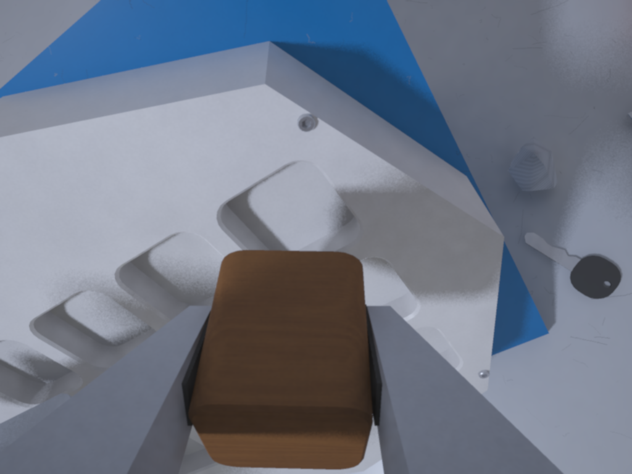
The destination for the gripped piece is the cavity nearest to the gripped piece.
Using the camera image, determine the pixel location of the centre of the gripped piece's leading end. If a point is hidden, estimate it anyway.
x=293, y=292
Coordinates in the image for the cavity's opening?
x=291, y=225
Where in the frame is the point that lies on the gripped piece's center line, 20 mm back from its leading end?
x=289, y=357
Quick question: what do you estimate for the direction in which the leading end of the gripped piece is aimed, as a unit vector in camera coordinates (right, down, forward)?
[0.02, -0.73, 0.68]
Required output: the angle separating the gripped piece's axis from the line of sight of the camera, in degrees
54.1
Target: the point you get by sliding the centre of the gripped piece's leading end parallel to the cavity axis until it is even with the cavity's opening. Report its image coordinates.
x=292, y=225
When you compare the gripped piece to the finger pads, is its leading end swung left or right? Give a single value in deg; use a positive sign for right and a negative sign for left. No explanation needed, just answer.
1.3
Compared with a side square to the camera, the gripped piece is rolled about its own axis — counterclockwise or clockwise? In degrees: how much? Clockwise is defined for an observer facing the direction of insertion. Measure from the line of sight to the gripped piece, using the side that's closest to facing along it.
4.3° counterclockwise
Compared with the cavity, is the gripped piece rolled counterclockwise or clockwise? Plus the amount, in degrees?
32.7° clockwise
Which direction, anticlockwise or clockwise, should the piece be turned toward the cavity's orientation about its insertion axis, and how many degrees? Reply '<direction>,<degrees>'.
anticlockwise,32.7
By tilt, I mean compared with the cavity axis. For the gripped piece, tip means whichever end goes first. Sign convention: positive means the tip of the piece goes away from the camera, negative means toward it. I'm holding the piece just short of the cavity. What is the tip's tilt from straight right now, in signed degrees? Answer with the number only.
-8.6
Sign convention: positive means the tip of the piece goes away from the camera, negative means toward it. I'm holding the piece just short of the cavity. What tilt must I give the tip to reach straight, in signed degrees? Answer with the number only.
8.6
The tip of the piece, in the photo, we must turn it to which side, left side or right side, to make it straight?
left
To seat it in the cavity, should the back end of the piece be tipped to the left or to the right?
right
